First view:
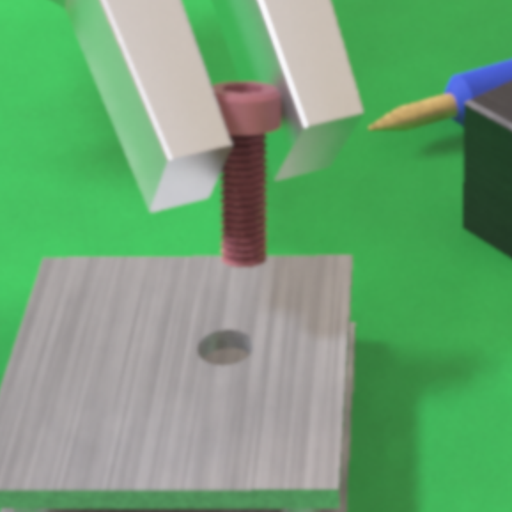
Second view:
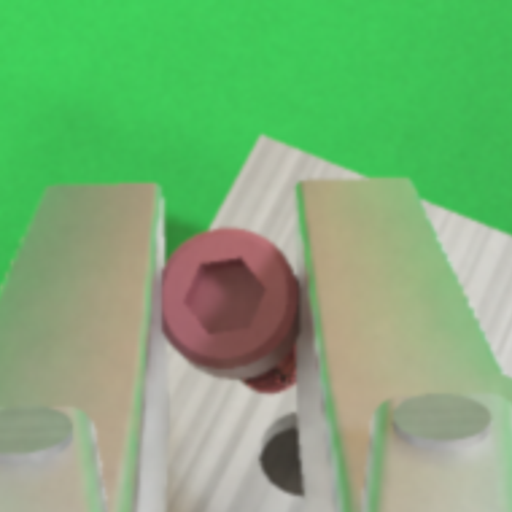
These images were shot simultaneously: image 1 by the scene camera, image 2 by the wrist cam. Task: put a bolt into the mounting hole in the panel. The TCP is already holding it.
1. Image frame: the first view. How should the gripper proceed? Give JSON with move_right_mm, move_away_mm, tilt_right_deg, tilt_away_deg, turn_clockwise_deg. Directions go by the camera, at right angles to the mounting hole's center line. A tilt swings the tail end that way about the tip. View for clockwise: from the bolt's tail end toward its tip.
{"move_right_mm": -3.6, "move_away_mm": 1.0, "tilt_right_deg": -5, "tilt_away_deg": -17, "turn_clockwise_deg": 0}
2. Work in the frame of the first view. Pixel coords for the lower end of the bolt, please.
[244, 260]
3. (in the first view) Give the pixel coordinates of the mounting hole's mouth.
[225, 347]
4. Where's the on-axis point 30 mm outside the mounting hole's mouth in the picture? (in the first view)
[203, 156]
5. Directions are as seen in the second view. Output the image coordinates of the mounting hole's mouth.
[303, 453]
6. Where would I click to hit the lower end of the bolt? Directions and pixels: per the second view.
[270, 357]
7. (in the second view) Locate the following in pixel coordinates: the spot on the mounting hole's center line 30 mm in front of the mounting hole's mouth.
[324, 288]
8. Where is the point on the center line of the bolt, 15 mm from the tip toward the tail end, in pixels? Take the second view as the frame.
[241, 317]
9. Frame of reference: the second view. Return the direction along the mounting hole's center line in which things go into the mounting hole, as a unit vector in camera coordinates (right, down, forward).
[-0.07, 0.52, 0.85]
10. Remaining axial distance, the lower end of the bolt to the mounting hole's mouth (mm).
14.7 mm
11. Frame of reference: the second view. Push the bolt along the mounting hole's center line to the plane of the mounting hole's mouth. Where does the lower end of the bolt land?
[265, 431]
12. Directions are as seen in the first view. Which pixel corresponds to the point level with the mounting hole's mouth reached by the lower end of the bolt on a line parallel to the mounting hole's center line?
[252, 349]
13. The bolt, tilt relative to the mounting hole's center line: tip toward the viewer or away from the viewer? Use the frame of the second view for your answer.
Away
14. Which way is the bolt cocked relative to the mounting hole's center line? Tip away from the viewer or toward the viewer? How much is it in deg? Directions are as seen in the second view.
15° away
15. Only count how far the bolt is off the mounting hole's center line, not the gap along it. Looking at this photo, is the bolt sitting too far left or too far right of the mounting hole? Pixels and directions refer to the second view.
It's sitting too far left.
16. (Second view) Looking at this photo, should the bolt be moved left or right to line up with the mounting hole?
It should be moved right.
